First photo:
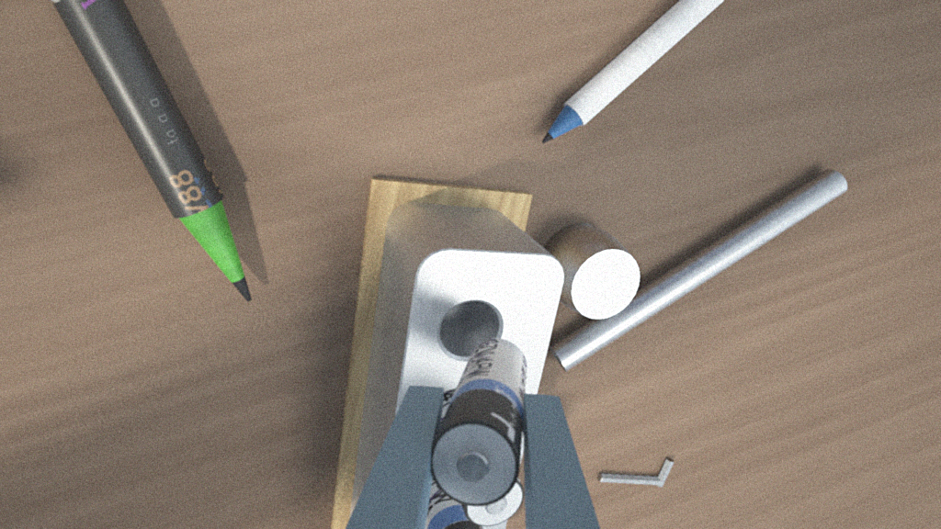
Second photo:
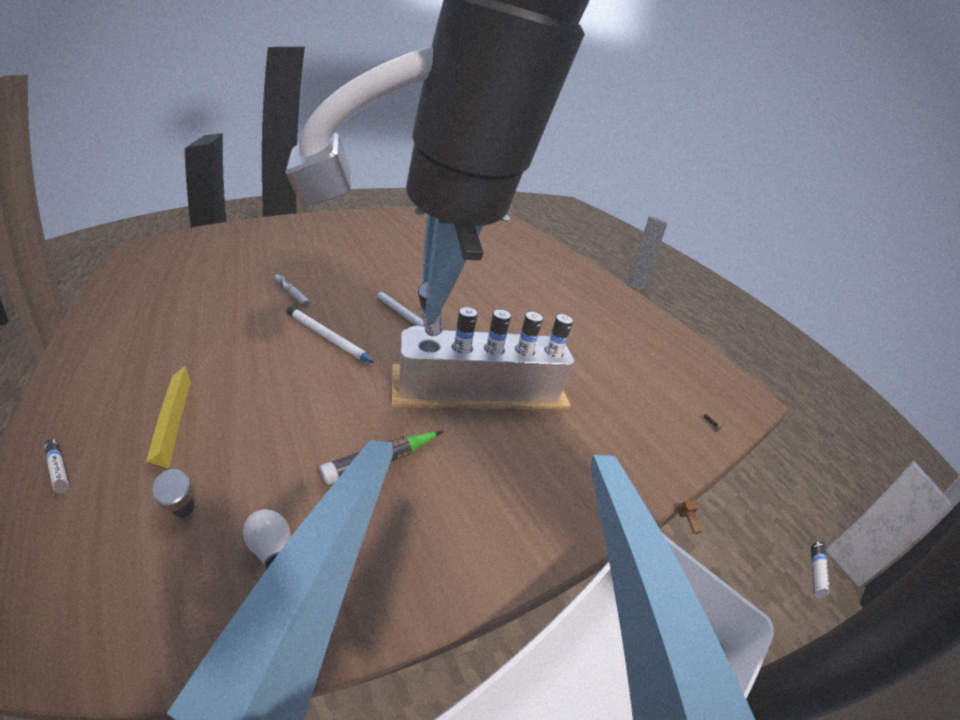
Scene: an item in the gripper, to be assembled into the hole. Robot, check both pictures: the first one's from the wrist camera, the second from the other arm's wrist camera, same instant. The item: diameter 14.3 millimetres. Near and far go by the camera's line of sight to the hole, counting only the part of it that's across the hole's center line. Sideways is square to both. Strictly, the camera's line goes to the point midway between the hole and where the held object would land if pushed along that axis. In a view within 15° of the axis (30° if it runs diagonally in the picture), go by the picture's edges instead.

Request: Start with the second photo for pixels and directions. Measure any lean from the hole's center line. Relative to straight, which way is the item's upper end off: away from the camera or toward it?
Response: Its upper end is off toward the camera.
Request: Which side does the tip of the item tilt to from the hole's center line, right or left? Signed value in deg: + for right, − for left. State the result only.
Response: 8
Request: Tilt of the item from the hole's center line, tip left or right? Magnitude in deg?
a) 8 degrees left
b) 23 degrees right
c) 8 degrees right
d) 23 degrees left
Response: c
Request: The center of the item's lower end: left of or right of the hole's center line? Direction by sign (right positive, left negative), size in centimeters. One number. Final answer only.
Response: 0.18
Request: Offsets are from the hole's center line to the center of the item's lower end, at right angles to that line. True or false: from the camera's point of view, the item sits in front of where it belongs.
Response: False
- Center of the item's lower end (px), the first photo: (497, 366)
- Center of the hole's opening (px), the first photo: (471, 331)
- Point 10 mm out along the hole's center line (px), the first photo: (483, 350)
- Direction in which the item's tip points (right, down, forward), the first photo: [0.13, -0.11, 0.99]
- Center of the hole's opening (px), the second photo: (429, 345)
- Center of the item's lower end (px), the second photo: (433, 328)
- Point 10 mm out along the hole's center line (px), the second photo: (430, 335)
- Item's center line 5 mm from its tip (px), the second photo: (433, 325)
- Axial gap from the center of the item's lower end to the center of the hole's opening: 1.41 cm
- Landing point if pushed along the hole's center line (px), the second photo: (432, 344)
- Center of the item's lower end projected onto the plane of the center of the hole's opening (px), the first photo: (479, 338)
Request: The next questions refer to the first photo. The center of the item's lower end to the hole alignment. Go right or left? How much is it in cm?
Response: Left, 0.07 cm
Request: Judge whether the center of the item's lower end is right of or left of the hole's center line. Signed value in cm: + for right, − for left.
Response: 0.07
